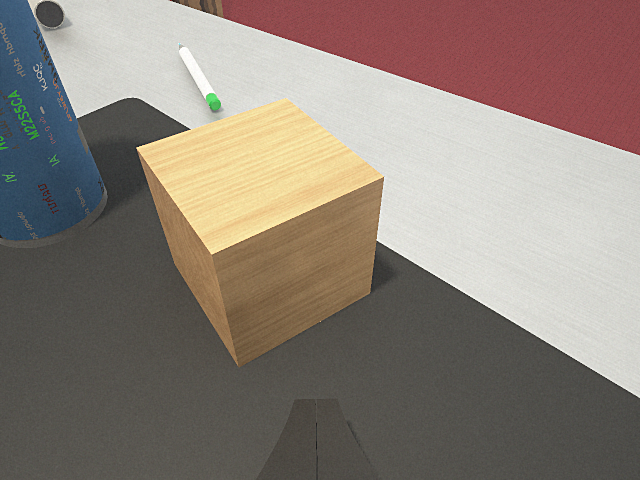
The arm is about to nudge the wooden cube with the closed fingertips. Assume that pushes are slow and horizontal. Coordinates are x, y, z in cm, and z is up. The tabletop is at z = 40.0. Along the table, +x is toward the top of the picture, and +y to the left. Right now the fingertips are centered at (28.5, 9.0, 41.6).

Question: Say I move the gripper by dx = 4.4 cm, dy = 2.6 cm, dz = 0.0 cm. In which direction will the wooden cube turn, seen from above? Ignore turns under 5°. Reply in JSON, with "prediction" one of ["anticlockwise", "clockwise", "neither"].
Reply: {"prediction": "clockwise"}
